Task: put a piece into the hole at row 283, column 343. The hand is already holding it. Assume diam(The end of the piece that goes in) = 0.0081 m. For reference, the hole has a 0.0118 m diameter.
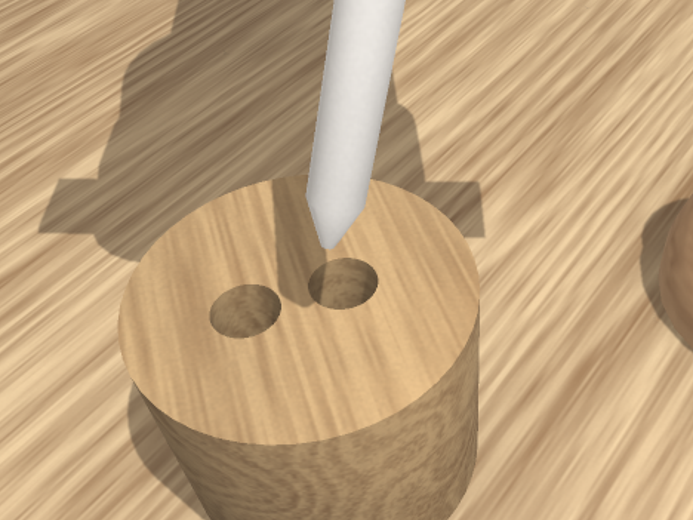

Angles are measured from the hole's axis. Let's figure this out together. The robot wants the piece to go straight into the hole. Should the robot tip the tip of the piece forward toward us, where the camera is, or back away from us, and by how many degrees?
Back away from us, 10 degrees.
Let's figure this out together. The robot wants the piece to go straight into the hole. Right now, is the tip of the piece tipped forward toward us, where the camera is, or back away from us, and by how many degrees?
Forward toward us, 10 degrees.
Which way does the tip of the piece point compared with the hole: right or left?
Left
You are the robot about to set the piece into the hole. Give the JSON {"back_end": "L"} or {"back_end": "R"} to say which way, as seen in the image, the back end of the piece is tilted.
{"back_end": "R"}
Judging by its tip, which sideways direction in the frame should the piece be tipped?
Right
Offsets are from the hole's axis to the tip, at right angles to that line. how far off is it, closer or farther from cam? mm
closer, 10.4 mm
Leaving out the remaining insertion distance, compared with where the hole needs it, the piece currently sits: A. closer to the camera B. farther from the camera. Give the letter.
A
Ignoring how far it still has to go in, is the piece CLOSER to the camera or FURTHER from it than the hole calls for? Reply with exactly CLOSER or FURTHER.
CLOSER
